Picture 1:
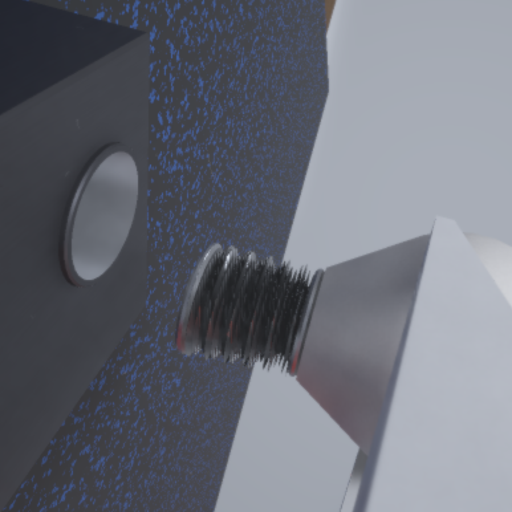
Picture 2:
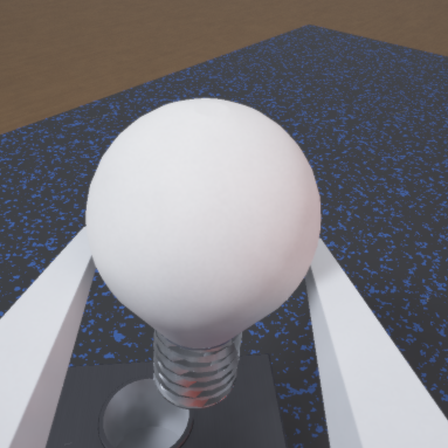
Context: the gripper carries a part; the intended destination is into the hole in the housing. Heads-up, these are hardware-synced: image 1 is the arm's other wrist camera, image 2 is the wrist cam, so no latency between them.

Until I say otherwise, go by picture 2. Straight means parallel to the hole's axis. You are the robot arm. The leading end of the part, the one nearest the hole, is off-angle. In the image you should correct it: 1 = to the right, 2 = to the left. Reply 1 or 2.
1
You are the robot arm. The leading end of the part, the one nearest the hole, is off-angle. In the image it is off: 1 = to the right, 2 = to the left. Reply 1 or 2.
2
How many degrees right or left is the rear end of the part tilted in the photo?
2.0° right.
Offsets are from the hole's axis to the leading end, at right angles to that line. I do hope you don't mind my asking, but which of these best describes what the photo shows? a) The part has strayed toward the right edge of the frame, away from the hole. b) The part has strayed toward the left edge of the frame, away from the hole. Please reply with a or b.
a
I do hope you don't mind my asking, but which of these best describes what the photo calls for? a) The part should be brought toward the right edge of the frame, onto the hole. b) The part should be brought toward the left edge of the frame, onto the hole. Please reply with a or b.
b
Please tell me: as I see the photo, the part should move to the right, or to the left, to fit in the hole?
To the left
